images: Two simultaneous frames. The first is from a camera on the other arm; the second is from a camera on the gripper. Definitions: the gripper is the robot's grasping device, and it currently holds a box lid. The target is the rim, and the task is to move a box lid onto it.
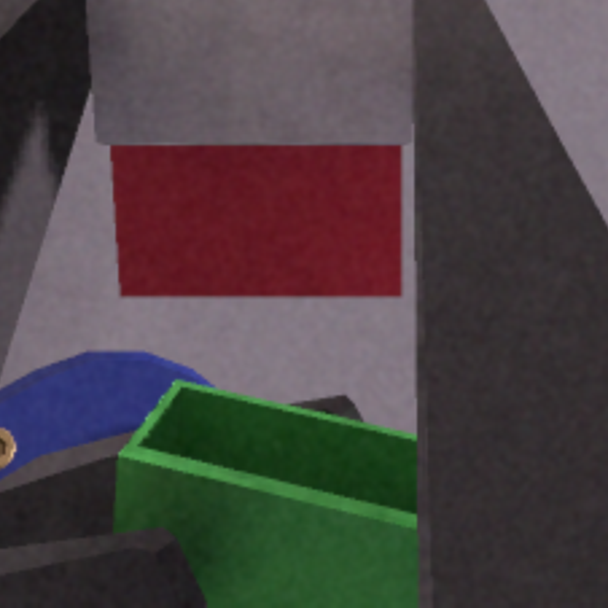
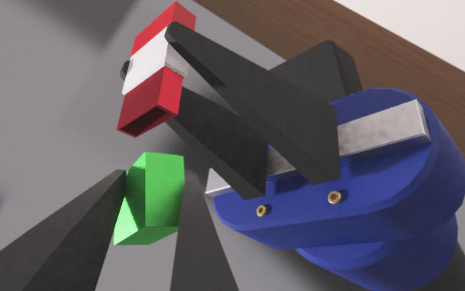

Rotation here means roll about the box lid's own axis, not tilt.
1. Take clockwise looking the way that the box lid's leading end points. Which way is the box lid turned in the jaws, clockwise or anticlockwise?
clockwise

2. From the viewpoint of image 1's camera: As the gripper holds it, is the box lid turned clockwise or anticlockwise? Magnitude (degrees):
anticlockwise, 27 deg

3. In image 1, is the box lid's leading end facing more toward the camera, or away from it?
toward
